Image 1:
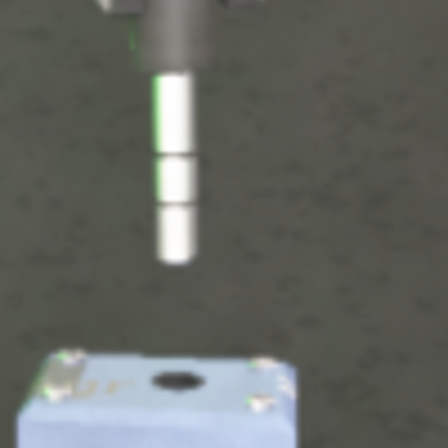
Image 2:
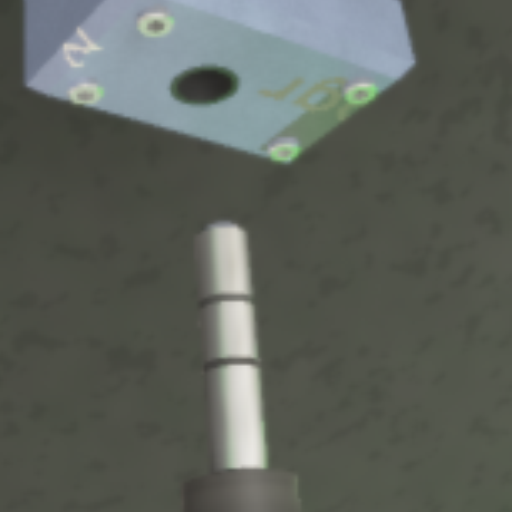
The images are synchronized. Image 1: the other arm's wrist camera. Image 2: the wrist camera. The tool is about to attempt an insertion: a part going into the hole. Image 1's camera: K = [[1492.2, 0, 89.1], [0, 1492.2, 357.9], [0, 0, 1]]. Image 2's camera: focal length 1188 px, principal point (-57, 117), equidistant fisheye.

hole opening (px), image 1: (177, 381)
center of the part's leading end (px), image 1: (177, 260)
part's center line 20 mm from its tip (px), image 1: (175, 133)
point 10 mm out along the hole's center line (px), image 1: (178, 322)
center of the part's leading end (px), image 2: (219, 230)
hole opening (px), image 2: (204, 85)
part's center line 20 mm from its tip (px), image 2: (233, 394)
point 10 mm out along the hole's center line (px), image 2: (212, 154)
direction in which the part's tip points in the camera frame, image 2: [0.01, -0.88, 0.48]
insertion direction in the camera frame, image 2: [0.03, -0.84, 0.54]
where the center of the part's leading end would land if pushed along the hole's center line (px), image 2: (204, 89)
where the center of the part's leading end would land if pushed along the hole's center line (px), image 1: (175, 379)
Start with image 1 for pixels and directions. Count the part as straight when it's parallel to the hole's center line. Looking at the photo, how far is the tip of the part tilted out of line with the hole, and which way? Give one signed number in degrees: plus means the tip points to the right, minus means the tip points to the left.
2°
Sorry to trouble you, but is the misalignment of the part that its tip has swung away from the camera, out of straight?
No
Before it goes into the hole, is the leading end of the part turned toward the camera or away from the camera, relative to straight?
toward
